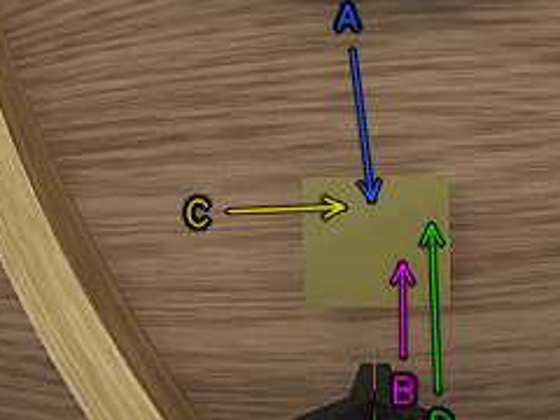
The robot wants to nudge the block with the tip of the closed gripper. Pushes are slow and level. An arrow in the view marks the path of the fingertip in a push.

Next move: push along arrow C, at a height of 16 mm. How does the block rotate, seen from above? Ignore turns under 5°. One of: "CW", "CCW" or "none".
CW
